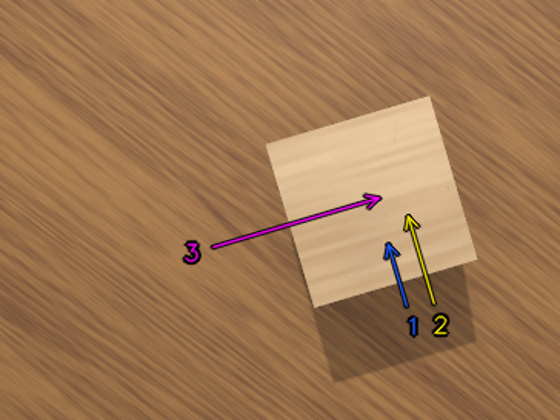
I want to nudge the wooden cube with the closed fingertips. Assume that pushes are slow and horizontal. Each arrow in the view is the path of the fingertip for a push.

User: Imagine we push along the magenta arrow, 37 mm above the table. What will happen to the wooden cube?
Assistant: It slides along with almost no turn.
